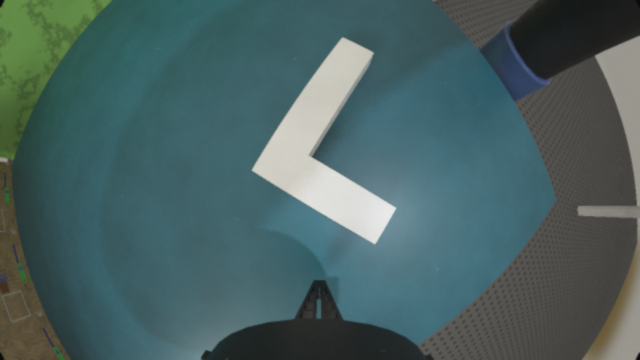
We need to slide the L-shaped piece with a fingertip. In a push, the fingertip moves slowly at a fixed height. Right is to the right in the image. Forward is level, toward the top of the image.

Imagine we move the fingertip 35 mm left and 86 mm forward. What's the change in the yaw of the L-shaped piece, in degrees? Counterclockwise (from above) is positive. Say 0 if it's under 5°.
-13

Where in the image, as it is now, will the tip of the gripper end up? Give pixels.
(269, 161)

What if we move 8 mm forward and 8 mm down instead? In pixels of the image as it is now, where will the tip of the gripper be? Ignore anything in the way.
(319, 269)

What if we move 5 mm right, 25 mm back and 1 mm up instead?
(325, 312)

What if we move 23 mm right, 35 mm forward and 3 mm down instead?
(352, 234)

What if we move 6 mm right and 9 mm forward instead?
(328, 271)
